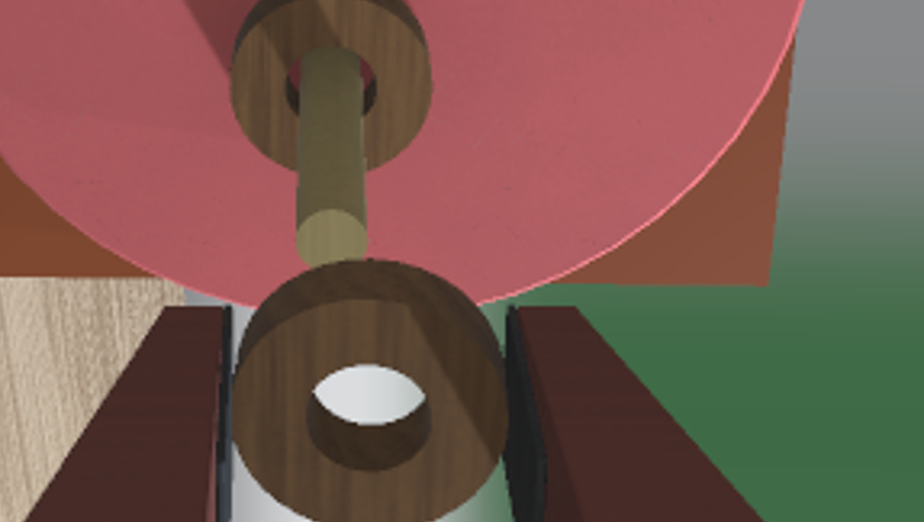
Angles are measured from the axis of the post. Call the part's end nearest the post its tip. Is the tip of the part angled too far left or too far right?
Too far right
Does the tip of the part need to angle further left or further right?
Further left
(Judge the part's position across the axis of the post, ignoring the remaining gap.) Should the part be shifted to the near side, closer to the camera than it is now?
Yes
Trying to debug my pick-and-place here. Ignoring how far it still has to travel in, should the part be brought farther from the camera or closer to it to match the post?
Closer
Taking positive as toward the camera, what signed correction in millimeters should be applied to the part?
+0.7 mm
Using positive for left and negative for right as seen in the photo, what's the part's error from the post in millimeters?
-3.8 mm
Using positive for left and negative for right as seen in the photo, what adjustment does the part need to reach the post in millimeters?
+3.8 mm
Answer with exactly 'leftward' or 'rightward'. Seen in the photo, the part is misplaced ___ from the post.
rightward
